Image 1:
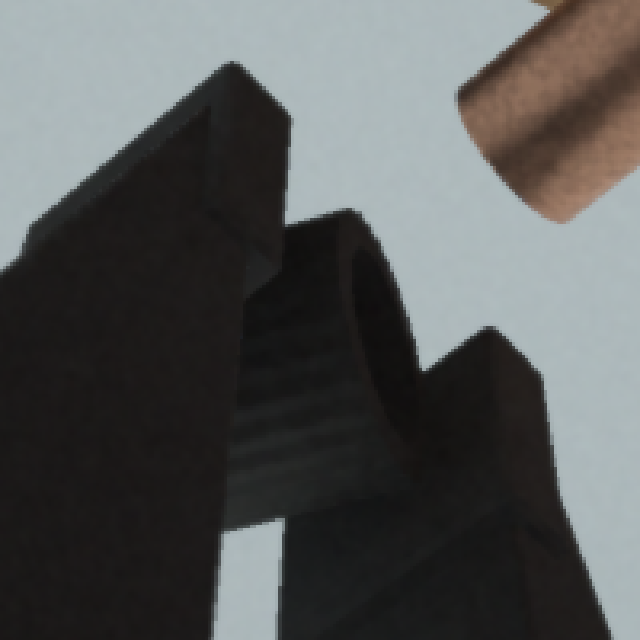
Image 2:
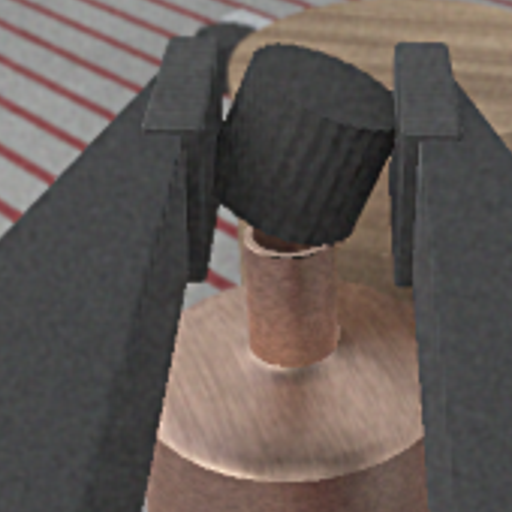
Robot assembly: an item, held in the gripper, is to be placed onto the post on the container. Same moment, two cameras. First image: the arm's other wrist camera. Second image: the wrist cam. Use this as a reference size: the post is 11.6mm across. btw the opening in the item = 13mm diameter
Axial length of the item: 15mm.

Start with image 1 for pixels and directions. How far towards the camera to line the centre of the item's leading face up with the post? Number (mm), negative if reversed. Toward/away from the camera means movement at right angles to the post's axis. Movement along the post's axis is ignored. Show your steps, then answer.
Image 1: leading end at (386, 344), post at (511, 156)
Image 2: leading end at (279, 197), post at (289, 232)
Let g be the gap along the axis, d the offset away from image 1's camera, and s the offset downward in image 1
s ≈ 4.5 mm
In image 1 it looks 13.8 mm out along the axis: 0.96 g - 0.27 d = 13.8
In image 2 it looks 3.9 mm out along the axis: 0.85 g + 0.5 d - 0.17 s = 3.9
Solving: g = 11.5 mm, d = -10.2 mm
=> -10.2
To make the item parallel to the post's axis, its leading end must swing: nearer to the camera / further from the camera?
nearer
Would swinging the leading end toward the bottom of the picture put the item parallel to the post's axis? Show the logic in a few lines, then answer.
Leading end at (386, 344)
10 mm back along its center line: (241, 382)
If it were straight, that would be at (274, 433)
The difference has a component of 60.0 px toward the top of the picture
At about 15.32 px/mm, that's 60.0 / 15.32 = 3.9 mm
Its back end leans asin(3.9 / 10) = 23° that way, so its leading end points toward the bottom of the picture
=> no
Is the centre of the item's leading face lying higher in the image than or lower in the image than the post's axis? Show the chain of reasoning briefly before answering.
Leading end at (386, 344), post at (511, 156)
Gap along the axis ≈ 11.5 mm
Pushed straight on, it lands at (521, 238)
Its miss has a component of 69.6 px toward the bottom of the picture
Scale that way ≈ 15.5 px/mm
Offset = 69.6 / 15.5 = 4.5 mm
=> lower
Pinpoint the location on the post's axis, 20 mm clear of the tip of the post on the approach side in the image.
(297, 329)
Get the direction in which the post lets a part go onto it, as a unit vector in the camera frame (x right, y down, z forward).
[0.72, -0.60, -0.34]
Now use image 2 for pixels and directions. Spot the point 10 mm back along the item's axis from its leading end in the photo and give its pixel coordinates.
(313, 123)
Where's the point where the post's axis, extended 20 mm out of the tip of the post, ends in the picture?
(284, 87)
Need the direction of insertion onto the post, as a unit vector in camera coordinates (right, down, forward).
[0.02, 0.92, 0.39]
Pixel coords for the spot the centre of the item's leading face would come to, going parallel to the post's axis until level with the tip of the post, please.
(282, 283)
